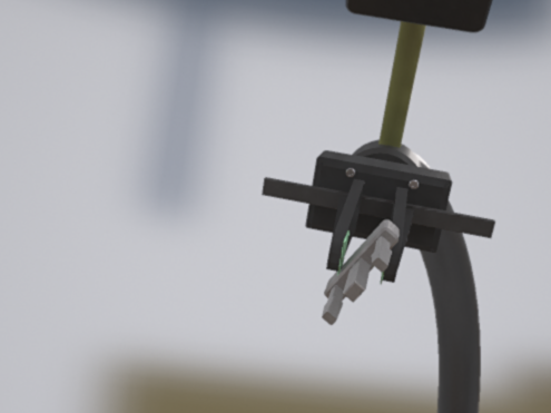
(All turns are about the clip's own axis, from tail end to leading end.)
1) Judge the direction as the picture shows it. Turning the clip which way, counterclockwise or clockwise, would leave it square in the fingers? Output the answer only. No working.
Counterclockwise
